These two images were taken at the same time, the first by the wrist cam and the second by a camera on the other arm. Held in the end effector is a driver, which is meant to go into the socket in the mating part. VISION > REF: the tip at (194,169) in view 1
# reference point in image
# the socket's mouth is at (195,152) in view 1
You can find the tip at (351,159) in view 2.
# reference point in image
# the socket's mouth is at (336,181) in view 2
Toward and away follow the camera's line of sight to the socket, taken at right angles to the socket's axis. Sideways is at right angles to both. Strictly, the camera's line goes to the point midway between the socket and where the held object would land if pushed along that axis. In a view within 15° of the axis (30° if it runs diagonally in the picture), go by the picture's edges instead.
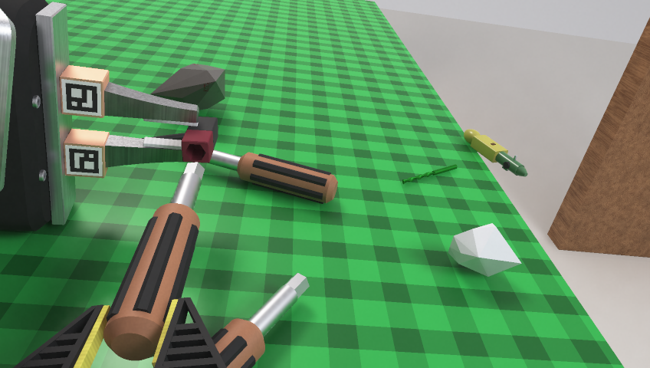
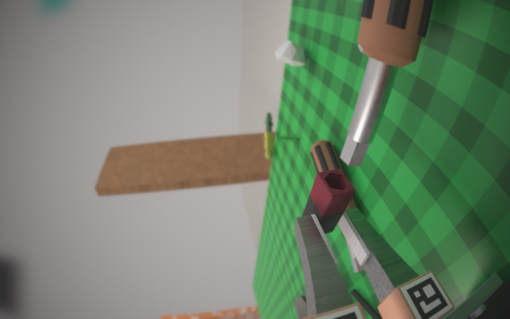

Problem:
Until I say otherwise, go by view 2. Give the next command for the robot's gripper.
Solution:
Twist the driver 9° clockwise, as seen from its tail end. Move the driver 2 mm left and 4 mm towards the camera. Then guide it straight in.
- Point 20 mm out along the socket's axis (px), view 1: (186,175)
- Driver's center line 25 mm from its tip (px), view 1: (183,201)
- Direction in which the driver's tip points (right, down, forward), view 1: [-0.06, -0.51, 0.86]
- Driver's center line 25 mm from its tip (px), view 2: (374,93)
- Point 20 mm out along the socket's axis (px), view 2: (354,134)
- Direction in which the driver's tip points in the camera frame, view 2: [-0.06, 0.77, 0.64]
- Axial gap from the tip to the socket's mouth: 8 mm
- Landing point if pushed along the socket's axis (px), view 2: (343,177)
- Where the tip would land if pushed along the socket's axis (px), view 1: (198,160)

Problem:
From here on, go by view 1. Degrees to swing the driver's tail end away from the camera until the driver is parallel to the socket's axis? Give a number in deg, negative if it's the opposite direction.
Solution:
0
